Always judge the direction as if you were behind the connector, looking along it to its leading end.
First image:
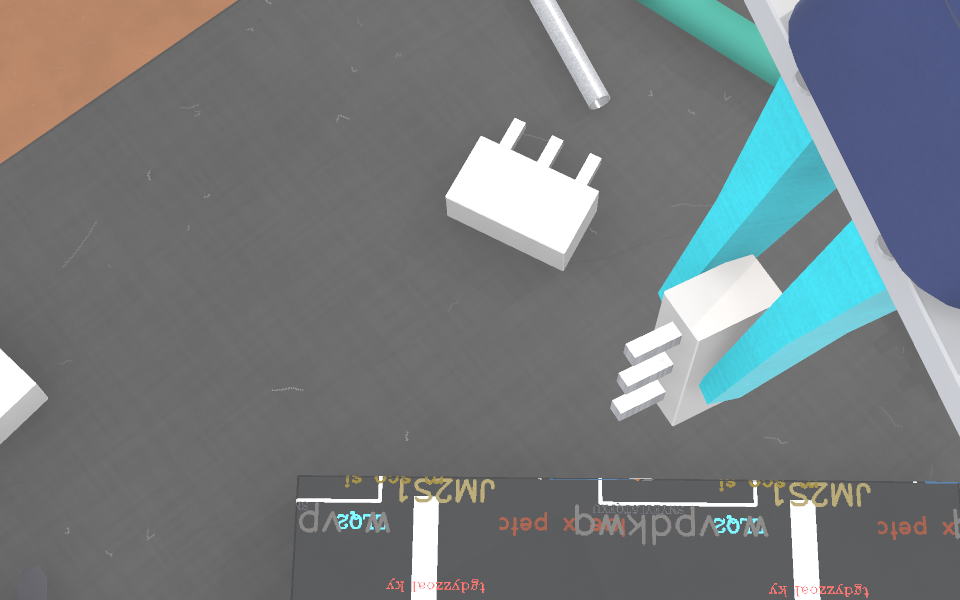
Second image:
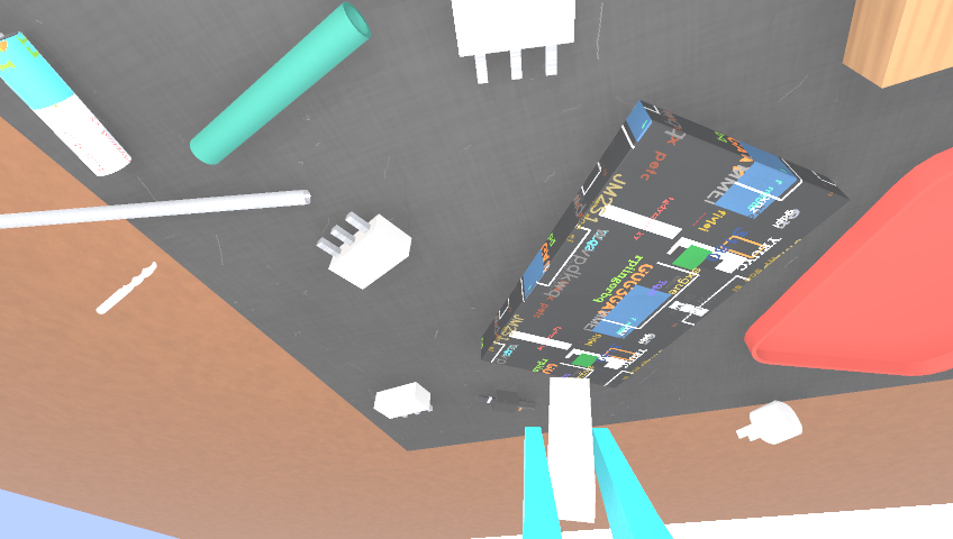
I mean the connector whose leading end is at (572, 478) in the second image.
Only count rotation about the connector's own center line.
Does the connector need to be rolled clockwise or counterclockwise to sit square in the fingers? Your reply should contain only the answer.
counterclockwise
